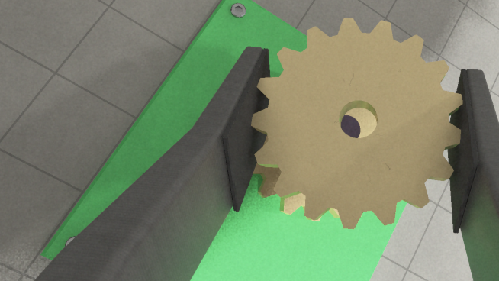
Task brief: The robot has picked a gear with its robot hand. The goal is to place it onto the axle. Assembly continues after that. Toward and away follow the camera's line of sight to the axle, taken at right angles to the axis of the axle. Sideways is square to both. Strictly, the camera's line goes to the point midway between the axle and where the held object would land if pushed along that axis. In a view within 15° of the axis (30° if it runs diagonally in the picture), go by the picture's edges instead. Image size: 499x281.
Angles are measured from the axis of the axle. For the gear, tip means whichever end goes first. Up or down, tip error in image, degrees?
Down 9.5°
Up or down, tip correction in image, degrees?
Up 9.5°
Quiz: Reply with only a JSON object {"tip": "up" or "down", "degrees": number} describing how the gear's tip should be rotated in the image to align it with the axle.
{"tip": "up", "degrees": 9.5}
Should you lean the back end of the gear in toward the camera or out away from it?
away
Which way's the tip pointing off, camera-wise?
Away from the camera.
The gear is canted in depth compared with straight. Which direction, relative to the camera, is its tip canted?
Away from the camera
